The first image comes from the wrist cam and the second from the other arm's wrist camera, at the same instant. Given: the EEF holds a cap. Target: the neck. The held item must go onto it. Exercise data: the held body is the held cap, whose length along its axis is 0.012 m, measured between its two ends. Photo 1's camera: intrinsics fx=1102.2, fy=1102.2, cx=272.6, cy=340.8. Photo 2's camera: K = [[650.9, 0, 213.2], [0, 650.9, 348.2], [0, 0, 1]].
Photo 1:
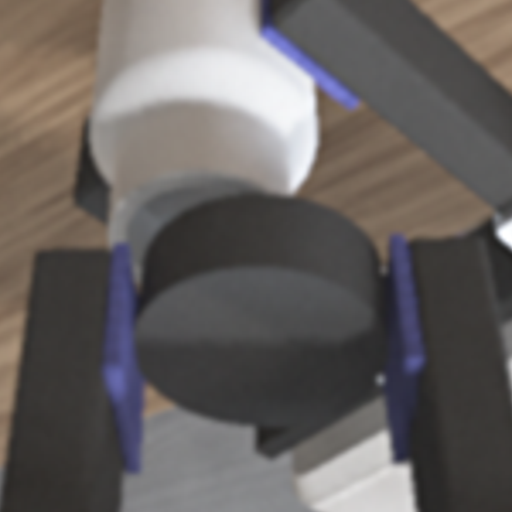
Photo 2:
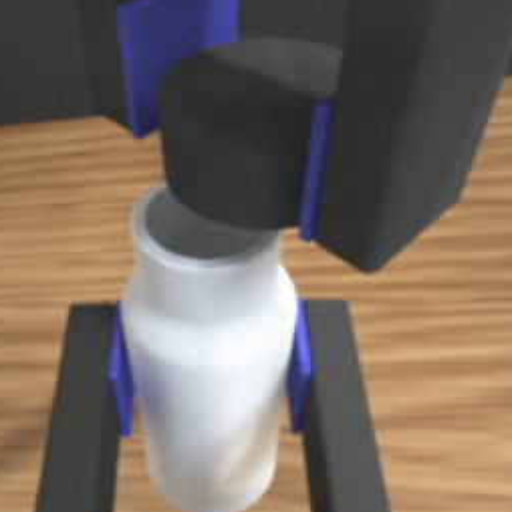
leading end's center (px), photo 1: (262, 279)
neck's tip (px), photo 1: (202, 241)
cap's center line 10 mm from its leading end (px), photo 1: (261, 339)
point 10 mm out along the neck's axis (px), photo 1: (201, 295)
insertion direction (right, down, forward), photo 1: [-0.03, -0.78, 0.63]
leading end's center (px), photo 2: (266, 165)
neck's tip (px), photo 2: (207, 215)
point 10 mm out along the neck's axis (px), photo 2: (206, 166)
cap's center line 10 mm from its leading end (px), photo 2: (268, 105)
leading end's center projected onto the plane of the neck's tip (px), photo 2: (262, 225)
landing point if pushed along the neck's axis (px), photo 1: (260, 215)
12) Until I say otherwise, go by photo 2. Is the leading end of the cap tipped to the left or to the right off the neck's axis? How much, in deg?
right, 1.9°
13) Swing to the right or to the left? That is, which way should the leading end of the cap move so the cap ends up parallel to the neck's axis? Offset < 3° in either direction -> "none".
none
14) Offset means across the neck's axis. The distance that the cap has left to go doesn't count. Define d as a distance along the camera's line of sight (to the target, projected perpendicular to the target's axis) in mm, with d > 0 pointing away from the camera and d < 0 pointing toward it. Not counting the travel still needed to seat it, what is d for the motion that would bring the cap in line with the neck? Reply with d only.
2.0
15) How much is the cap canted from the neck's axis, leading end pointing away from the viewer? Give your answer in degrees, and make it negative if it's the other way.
-2.0
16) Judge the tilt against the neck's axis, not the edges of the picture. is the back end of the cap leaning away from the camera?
yes
